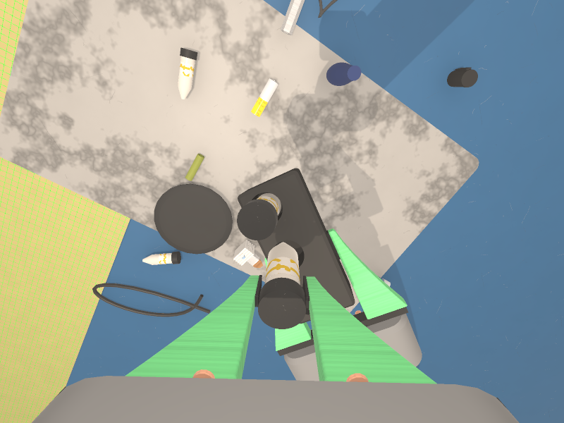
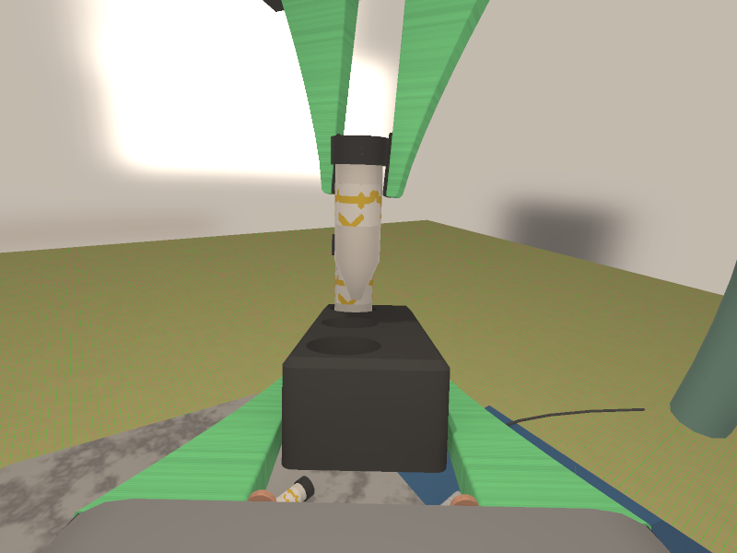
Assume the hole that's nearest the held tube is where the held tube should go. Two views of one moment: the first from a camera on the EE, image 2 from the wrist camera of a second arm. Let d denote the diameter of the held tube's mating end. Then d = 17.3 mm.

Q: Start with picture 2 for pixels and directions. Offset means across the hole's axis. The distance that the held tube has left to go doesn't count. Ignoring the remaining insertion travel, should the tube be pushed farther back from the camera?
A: No.

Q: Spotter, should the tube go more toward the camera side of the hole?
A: Yes

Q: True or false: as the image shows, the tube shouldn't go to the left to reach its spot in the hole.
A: False

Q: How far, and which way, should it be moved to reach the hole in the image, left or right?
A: 2.2 mm left

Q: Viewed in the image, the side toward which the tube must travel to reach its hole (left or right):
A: Left

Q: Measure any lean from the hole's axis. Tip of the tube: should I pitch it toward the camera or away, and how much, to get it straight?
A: Toward, 10.5°

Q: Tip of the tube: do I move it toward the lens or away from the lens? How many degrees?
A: Toward the lens, 10.5°
